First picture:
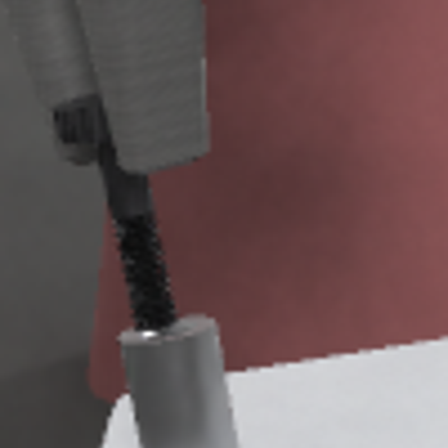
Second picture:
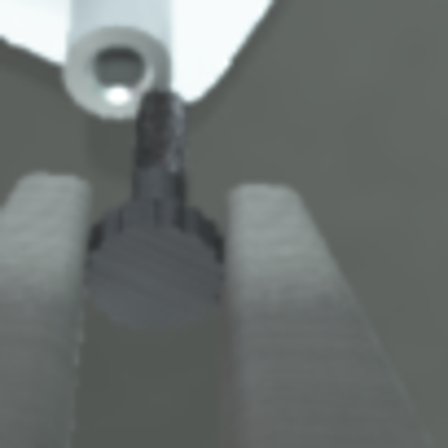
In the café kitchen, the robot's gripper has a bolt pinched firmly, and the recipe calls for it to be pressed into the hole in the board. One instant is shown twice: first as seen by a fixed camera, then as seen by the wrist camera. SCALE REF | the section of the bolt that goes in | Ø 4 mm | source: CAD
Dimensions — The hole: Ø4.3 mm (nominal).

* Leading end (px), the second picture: (163, 107)
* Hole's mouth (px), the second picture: (118, 72)
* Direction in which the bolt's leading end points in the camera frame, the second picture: [0.04, -0.48, 0.88]
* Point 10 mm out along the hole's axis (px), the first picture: (145, 218)
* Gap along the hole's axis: 1 mm
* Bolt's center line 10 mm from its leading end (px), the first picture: (133, 213)
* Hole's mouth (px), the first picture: (167, 329)
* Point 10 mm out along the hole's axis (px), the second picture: (114, 149)

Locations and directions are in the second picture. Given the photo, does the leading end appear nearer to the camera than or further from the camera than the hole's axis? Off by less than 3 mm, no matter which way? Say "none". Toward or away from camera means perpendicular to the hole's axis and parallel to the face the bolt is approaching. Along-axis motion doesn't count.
none

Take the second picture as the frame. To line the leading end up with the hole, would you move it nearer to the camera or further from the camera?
Nearer
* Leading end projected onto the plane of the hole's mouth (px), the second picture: (163, 97)
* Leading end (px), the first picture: (157, 326)
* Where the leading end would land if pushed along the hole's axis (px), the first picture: (159, 341)
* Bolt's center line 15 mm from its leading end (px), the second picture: (156, 232)

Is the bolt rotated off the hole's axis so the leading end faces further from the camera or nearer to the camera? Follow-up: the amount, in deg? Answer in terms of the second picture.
0°

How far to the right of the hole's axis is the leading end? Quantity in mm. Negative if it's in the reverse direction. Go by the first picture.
-1

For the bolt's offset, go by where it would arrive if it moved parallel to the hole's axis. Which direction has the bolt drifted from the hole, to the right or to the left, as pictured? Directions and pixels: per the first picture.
It has drifted to the left.
